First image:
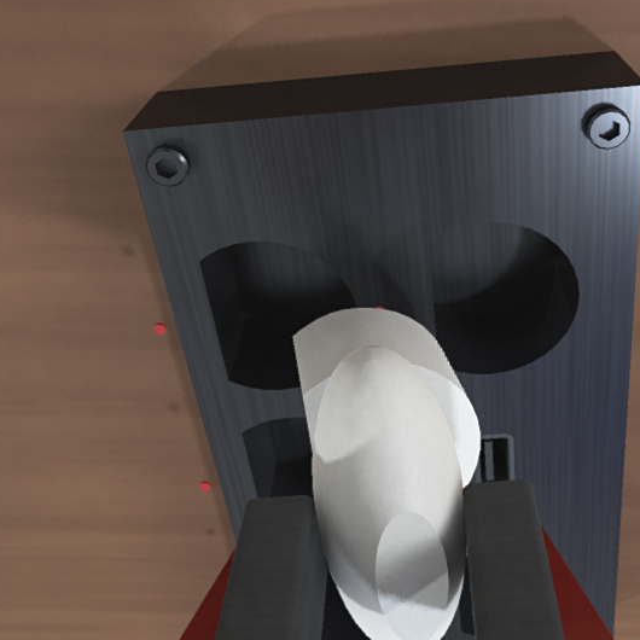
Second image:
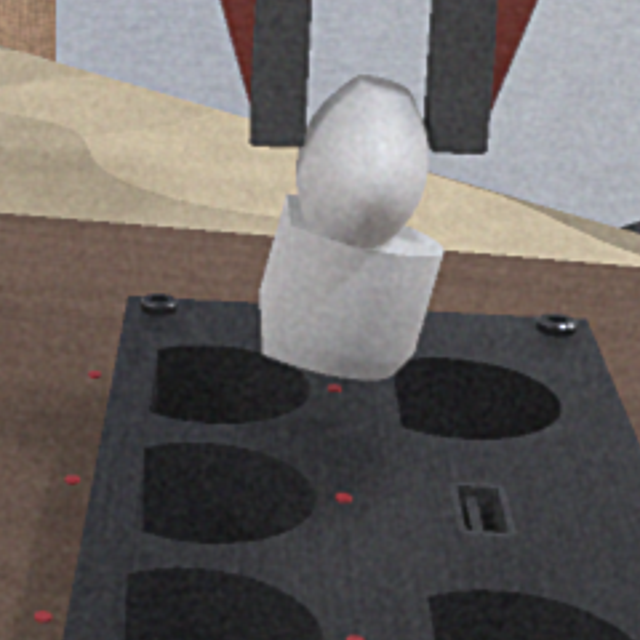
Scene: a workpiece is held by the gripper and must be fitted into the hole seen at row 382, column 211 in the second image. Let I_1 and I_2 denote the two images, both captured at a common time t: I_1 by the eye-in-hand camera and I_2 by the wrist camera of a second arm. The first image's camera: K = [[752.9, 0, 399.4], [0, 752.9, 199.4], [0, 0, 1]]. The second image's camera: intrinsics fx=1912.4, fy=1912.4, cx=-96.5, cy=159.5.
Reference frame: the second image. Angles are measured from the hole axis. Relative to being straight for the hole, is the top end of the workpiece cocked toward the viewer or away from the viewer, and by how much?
Away from the viewer, 7°
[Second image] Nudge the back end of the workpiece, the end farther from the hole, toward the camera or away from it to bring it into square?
Toward the camera
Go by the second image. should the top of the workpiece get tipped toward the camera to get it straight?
yes
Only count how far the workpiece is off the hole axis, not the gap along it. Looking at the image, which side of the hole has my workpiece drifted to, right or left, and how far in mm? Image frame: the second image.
Right, 14.0 mm
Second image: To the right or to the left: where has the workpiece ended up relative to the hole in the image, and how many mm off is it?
To the right, 14.0 mm
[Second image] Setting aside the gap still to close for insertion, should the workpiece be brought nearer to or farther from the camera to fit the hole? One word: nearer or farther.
farther
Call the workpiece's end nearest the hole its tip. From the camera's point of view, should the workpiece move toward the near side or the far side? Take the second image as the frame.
Toward the far side.
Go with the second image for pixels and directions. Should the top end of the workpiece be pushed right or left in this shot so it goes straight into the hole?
Left.
